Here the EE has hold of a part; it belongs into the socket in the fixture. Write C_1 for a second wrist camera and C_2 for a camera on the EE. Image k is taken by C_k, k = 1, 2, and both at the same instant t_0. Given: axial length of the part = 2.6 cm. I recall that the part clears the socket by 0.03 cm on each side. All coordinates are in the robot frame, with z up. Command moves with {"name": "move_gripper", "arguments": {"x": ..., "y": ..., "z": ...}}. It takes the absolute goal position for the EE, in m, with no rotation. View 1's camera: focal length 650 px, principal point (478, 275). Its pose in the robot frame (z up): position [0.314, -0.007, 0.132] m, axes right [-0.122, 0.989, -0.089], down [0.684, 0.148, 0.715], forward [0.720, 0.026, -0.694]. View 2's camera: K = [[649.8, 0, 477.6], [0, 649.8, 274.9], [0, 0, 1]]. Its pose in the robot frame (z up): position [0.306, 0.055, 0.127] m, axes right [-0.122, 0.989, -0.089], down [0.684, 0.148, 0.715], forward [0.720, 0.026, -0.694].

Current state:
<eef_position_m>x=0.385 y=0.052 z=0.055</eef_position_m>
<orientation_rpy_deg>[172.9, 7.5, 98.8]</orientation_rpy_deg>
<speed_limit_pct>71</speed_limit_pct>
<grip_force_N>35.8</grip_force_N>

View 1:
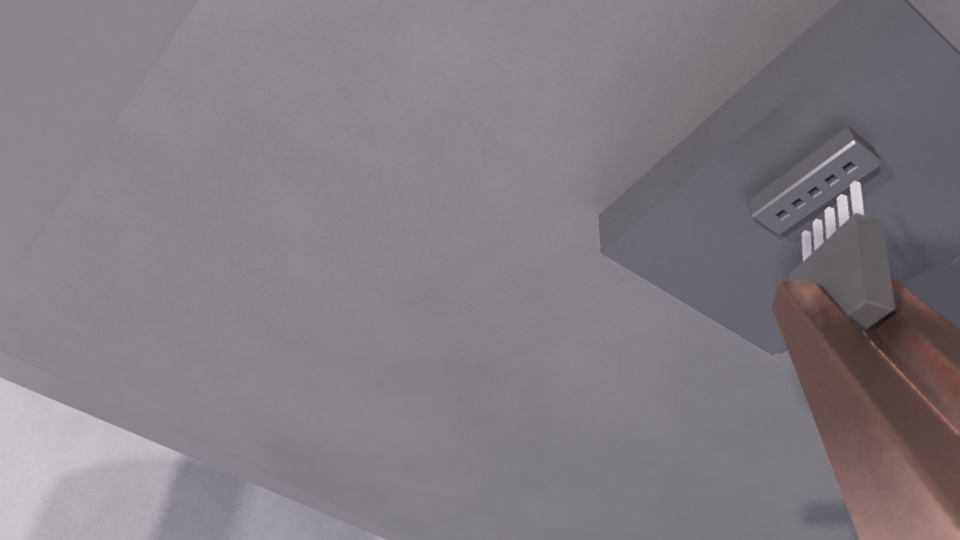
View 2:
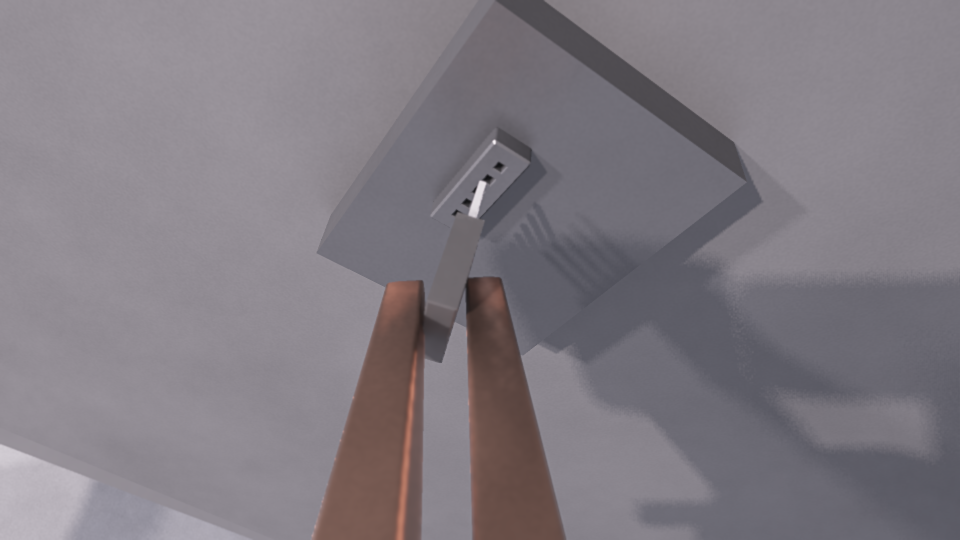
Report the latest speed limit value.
71%
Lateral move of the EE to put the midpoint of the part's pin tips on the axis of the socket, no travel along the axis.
{"name": "move_gripper", "arguments": {"x": 0.387, "y": 0.052, "z": 0.055}}
